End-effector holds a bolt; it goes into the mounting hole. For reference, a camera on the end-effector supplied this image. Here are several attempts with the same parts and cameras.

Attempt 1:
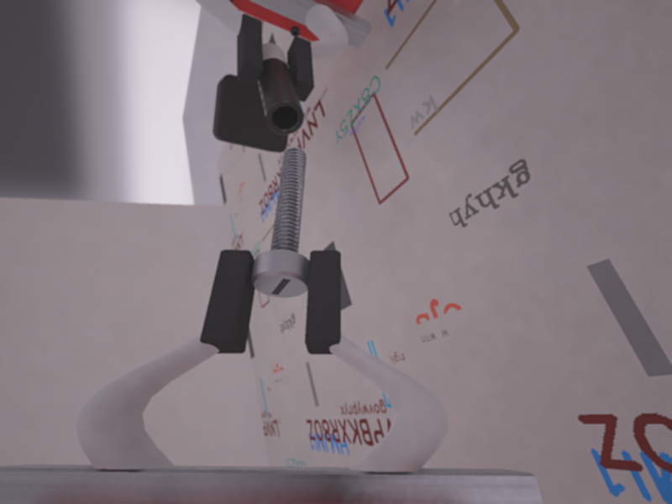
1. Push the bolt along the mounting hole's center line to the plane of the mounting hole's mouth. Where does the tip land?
(285, 120)

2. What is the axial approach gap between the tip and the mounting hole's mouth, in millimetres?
20

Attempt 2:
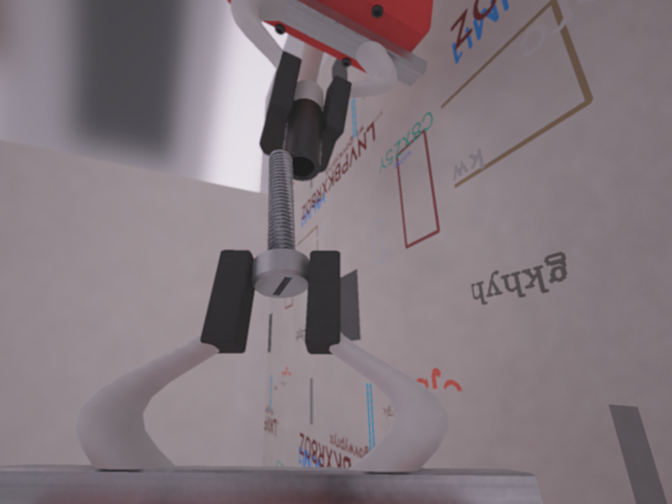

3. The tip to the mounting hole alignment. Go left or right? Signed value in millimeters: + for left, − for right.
-7

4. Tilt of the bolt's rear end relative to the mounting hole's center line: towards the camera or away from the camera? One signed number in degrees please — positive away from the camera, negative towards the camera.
-3

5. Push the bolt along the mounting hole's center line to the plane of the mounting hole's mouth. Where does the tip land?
(280, 157)

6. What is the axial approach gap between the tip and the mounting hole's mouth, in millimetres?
1

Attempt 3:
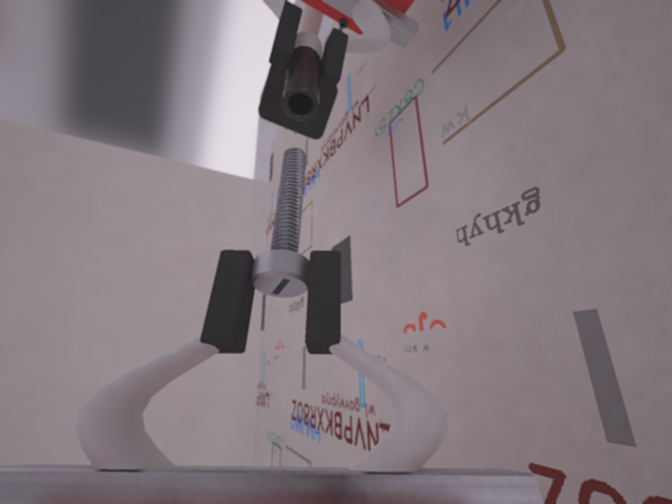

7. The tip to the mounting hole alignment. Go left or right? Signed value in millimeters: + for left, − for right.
0

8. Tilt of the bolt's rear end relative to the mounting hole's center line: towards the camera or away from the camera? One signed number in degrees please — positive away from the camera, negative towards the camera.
0

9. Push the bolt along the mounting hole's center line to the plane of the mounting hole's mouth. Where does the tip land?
(300, 105)

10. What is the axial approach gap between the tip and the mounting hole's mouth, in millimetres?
28

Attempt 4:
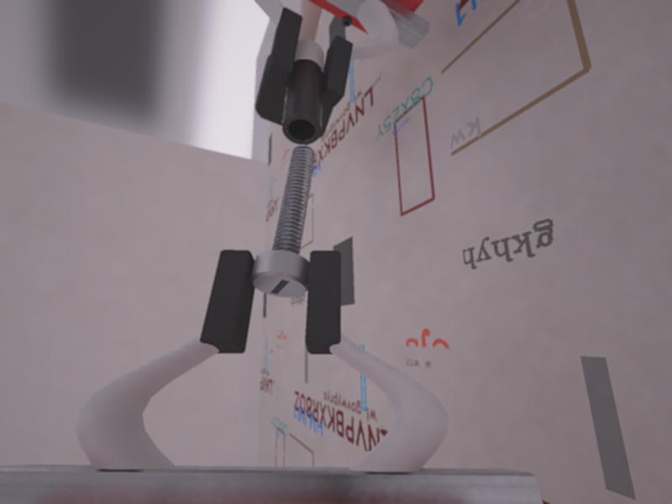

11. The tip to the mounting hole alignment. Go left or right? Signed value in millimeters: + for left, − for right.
+1

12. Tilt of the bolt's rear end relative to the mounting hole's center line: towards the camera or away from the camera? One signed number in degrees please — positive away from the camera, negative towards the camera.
-3

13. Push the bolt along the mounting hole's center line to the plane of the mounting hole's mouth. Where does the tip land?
(305, 126)

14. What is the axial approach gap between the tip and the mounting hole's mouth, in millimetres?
12

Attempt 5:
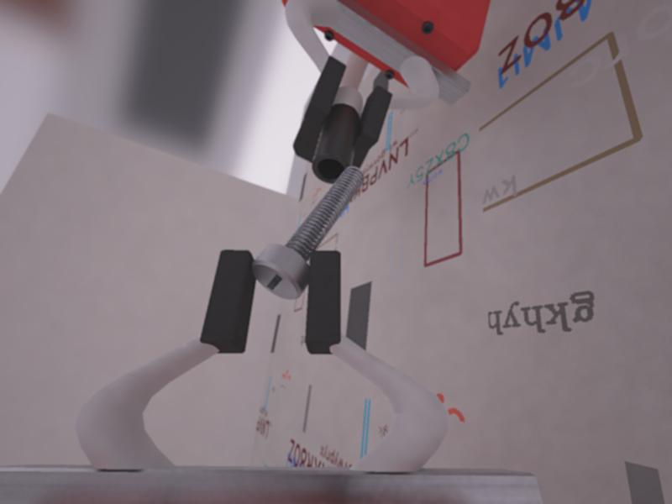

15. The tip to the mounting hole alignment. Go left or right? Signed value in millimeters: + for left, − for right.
+9

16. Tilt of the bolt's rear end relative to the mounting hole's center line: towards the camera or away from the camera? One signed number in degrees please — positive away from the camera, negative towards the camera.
-2

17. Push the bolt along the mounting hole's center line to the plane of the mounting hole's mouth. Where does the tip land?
(356, 169)

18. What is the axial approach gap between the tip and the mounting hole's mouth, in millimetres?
3

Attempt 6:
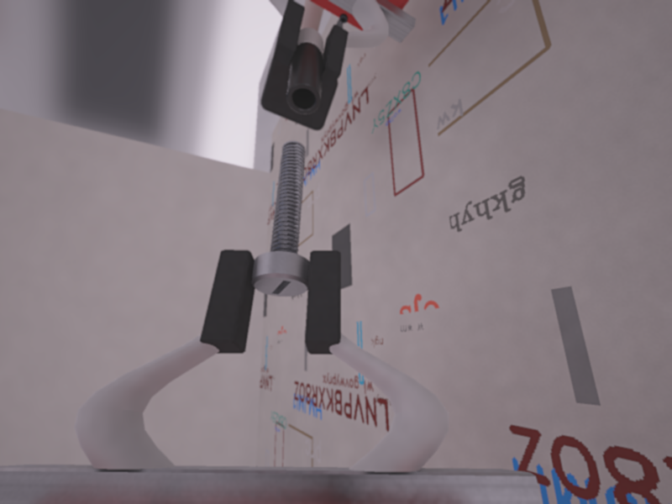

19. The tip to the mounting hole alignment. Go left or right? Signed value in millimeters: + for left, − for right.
-2

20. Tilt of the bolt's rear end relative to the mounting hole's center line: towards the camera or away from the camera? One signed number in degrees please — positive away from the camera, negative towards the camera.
+2

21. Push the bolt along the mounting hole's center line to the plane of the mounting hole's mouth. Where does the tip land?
(301, 81)

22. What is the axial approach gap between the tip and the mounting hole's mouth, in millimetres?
38

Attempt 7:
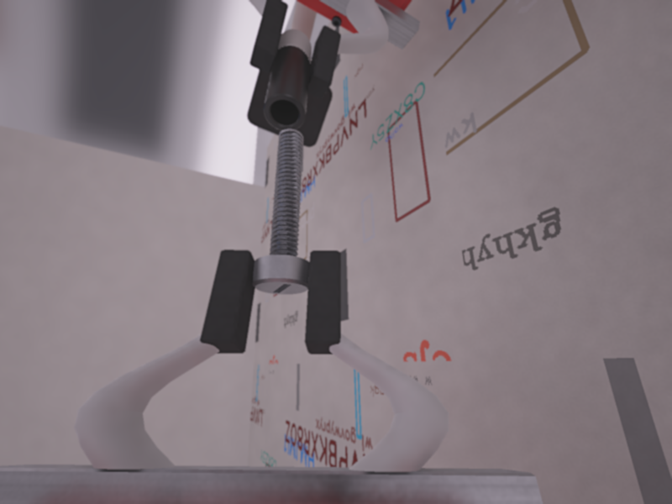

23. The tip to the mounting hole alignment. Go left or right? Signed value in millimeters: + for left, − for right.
+3

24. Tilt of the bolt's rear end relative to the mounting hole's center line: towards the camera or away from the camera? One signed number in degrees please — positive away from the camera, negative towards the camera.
+11

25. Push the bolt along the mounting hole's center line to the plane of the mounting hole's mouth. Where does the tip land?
(293, 114)

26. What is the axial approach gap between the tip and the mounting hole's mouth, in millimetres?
12

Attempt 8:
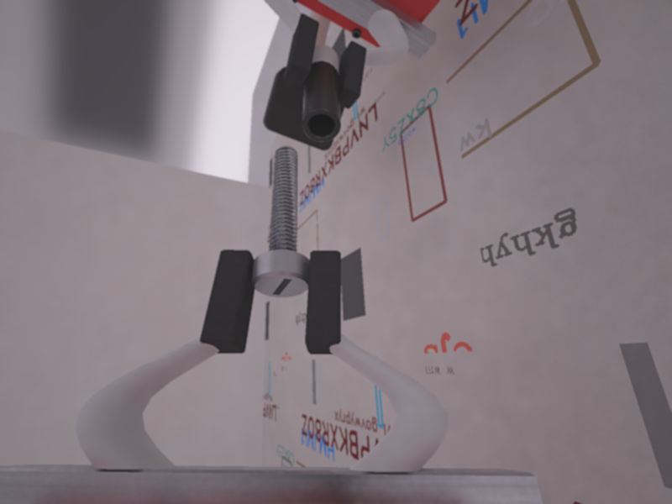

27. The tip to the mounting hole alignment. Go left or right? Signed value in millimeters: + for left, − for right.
-12

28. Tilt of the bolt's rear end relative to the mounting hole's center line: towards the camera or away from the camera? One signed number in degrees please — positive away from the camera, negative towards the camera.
0

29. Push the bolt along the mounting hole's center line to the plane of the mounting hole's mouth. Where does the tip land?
(288, 126)

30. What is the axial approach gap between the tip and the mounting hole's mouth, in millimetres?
15
